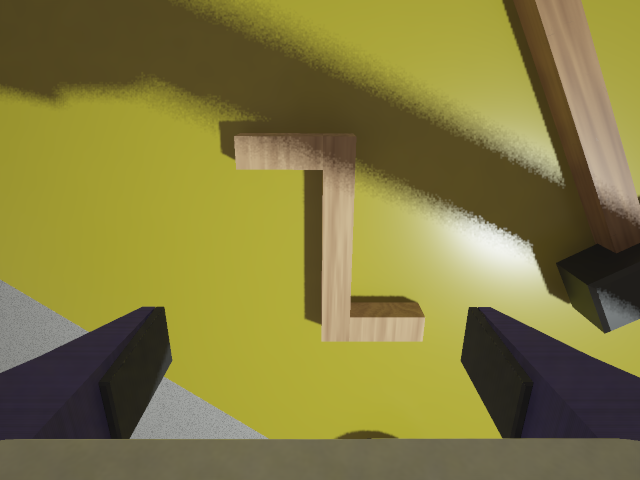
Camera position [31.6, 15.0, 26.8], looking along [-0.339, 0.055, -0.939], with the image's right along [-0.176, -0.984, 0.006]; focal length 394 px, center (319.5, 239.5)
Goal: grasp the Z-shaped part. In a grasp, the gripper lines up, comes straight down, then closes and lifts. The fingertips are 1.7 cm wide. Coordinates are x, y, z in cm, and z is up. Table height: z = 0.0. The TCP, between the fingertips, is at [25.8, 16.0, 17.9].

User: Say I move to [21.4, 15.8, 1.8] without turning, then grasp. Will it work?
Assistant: Yes

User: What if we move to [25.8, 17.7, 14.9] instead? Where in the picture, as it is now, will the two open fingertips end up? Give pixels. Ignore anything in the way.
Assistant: [153, 289] and [381, 289]

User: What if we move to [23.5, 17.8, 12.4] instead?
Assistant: [192, 310] and [377, 310]

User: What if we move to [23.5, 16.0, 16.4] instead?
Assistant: [208, 369] and [451, 369]
